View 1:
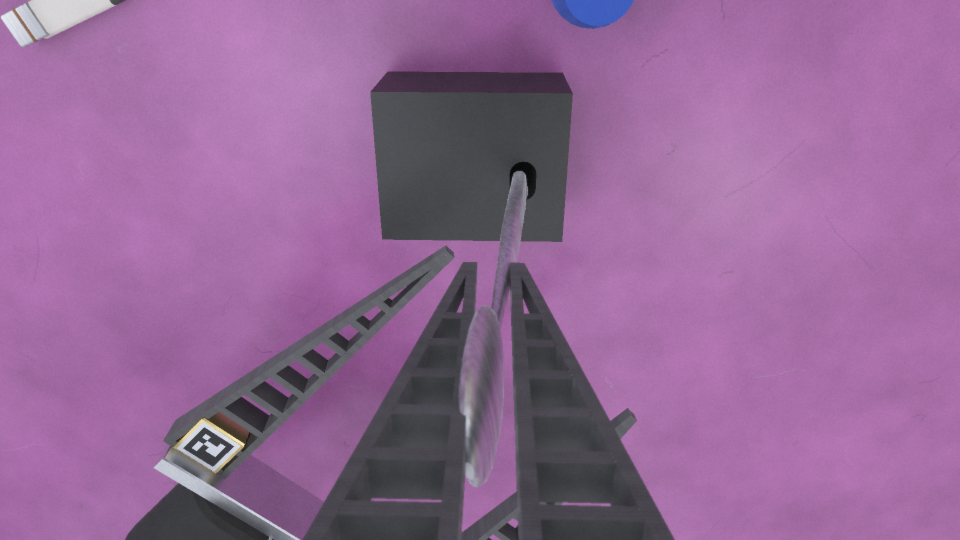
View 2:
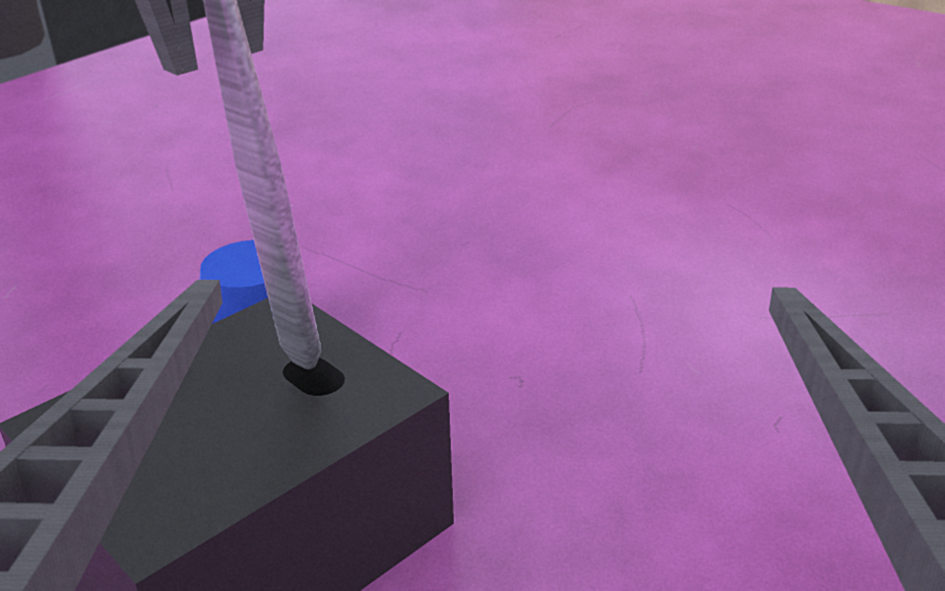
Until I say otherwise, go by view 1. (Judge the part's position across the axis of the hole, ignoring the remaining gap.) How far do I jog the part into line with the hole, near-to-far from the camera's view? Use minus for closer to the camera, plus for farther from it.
+2 mm
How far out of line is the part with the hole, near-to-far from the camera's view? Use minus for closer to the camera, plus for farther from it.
-2 mm
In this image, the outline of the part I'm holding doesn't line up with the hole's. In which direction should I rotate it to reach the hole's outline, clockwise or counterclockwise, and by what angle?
Clockwise, 9°.
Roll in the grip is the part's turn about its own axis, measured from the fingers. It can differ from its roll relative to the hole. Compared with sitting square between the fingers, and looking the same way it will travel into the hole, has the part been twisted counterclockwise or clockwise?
counterclockwise
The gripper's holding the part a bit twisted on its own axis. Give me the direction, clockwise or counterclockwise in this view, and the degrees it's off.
Counterclockwise, 9°
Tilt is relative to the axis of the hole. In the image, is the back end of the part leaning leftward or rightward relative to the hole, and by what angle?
Leftward, 6°
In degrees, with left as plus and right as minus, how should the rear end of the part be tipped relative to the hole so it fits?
-6°
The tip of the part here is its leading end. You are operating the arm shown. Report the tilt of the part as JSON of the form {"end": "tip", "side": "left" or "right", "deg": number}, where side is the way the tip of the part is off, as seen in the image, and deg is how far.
{"end": "tip", "side": "right", "deg": 6}
